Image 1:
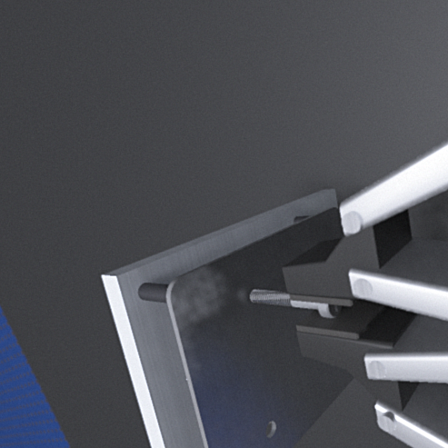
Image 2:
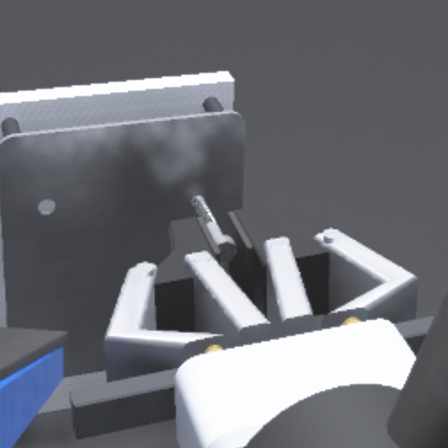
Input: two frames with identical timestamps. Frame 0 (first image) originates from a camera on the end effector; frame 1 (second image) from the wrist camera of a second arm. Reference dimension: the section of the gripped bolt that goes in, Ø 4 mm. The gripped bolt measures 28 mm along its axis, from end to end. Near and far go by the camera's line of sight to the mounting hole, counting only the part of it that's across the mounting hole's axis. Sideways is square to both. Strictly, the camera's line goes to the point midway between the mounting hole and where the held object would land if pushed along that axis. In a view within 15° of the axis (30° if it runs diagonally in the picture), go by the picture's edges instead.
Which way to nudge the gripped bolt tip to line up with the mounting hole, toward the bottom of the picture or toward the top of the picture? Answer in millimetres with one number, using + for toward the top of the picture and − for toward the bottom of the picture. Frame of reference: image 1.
-37.3

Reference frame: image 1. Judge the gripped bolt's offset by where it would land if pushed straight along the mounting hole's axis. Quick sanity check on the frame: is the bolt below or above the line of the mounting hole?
Above

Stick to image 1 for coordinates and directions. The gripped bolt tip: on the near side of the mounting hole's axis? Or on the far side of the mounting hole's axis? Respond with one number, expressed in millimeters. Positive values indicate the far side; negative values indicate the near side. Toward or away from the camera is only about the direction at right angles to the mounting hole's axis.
-23.7

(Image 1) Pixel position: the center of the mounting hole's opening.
(270,429)

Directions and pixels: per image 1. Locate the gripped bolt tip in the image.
(254,295)

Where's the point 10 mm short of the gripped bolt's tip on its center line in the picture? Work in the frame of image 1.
(280,298)

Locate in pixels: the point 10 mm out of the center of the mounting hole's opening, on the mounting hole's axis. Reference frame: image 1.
(296,437)

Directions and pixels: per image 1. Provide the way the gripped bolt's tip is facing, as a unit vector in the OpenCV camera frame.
[-0.83, 0.00, 0.56]

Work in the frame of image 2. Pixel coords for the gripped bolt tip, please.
(197,201)

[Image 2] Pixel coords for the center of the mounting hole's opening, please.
(46,207)

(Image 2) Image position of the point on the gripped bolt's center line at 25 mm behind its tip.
(221,246)

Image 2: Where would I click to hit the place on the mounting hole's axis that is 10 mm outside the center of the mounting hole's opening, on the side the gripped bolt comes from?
(52,225)

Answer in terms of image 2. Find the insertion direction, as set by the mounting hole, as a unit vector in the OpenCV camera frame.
[-0.28, -0.39, 0.87]

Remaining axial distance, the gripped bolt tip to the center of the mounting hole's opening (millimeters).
1.5 mm

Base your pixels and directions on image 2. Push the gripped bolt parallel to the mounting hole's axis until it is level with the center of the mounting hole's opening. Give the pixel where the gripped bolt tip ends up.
(196,198)

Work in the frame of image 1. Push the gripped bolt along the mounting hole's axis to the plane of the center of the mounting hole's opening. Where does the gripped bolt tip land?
(250,295)

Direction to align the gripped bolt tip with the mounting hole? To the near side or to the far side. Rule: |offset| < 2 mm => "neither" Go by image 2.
Near side

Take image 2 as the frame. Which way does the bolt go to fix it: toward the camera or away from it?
Toward the camera, 17.3 mm.
